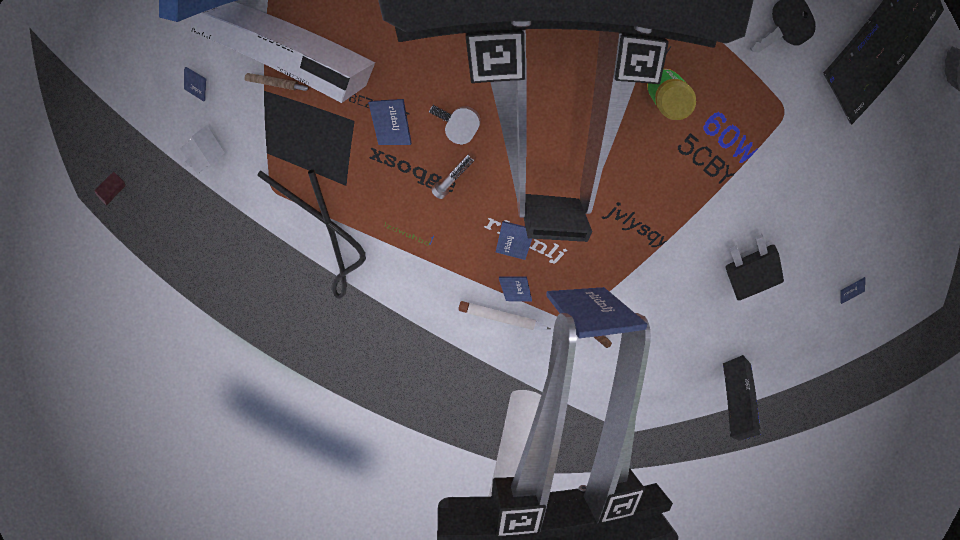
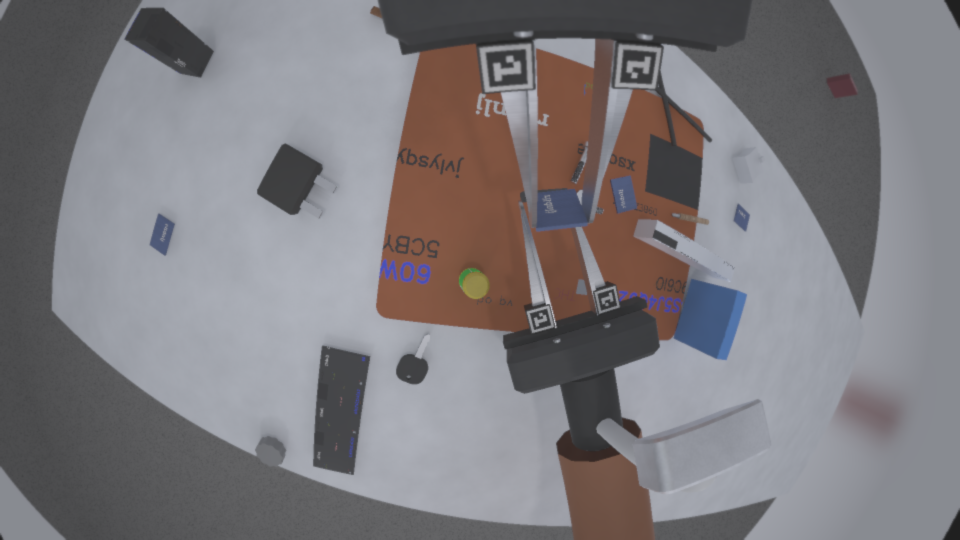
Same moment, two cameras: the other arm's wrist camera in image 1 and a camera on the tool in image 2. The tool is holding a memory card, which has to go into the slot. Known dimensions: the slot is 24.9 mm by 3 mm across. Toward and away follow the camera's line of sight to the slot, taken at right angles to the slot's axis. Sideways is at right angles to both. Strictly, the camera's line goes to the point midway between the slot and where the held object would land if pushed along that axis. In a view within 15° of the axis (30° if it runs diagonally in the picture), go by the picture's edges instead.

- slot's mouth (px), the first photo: x=560, y=234
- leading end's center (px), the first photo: x=576, y=291
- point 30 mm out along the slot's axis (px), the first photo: x=575, y=289
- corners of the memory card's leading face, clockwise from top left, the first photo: x=546, y=290, x=603, y=286, x=603, y=291, x=546, y=296
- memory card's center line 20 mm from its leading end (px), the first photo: x=598, y=314
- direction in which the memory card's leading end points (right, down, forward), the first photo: [-0.11, -0.32, 0.94]
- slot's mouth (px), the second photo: x=545, y=195
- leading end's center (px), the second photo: x=552, y=192
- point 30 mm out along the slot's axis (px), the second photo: x=552, y=193
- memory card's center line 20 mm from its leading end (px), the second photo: x=558, y=212
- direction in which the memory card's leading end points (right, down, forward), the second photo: [0.06, -0.67, 0.74]
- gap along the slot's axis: 30.6 mm
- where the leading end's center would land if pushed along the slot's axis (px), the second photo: x=545, y=194
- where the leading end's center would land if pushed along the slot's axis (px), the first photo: x=560, y=235
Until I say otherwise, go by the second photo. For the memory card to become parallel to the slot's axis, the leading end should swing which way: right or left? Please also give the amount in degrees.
1° right
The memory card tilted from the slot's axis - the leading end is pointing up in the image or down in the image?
up
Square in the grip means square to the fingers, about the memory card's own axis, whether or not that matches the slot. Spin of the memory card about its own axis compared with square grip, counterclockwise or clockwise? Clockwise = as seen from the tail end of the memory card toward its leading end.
counterclockwise
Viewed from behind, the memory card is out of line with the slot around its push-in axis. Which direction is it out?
Counterclockwise
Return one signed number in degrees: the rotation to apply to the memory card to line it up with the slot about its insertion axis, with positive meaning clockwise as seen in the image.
3
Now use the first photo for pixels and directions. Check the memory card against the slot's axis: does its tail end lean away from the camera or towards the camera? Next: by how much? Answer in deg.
27° towards
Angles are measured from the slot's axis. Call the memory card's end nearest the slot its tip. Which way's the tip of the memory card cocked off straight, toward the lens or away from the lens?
Away
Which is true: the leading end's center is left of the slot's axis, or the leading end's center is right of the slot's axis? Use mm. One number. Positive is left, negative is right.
0.1
